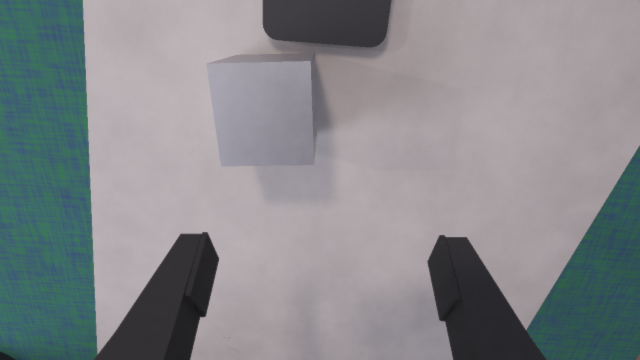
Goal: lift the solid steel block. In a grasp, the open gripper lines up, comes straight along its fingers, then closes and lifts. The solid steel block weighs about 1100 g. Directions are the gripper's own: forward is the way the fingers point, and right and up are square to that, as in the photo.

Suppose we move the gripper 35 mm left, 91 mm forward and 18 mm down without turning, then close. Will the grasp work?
Yes.

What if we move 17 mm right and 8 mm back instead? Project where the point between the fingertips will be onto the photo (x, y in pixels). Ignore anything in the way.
(376, 269)

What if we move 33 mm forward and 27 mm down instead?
(323, 212)
